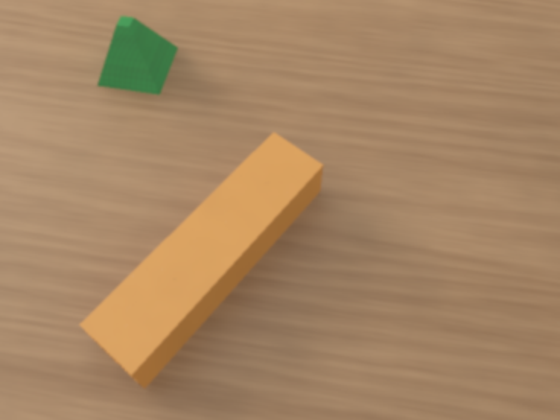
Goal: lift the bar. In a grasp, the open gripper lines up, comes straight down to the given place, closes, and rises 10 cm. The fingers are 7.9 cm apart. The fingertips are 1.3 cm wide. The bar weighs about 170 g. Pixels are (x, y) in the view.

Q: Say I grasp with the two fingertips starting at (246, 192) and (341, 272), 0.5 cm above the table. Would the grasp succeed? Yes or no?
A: No
